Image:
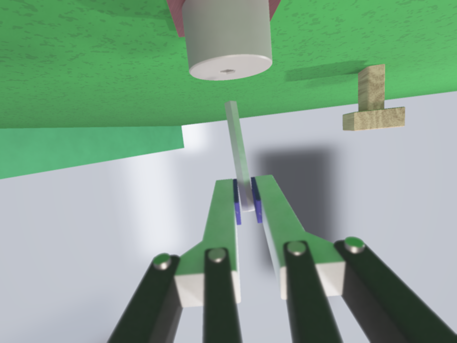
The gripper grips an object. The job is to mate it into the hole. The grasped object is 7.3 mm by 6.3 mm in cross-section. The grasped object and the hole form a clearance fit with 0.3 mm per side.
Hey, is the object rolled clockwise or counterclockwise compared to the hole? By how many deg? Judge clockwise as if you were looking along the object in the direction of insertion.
Unclear from this view: probably between 22 degrees clockwise and 12 degrees counterclockwise. A closer look or another angle would help.
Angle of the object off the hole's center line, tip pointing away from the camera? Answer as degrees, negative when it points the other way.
16
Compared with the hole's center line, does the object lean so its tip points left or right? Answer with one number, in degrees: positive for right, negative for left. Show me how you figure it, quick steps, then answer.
Tip at (230, 103)
50 mm back along its center line: (246, 197)
If it were straight, that would be at (238, 194)
The difference has a component of 6.6 px right
At about 1.88 px/mm, that's 6.6 / 1.88 = 3.5 mm
Its tail end leans asin(3.5 / 50) = 4° that way, so its tip points left
Final answer: -4
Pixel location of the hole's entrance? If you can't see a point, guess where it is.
(226, 72)
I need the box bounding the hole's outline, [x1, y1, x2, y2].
[220, 69, 233, 74]
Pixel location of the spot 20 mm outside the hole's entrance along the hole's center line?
(230, 111)
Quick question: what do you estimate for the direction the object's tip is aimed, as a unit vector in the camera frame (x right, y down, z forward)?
[-0.16, -0.98, 0.12]
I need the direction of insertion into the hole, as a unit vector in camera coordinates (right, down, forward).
[-0.10, -0.98, -0.16]
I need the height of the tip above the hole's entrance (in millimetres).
15.5 mm
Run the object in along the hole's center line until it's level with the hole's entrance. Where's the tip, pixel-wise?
(227, 72)
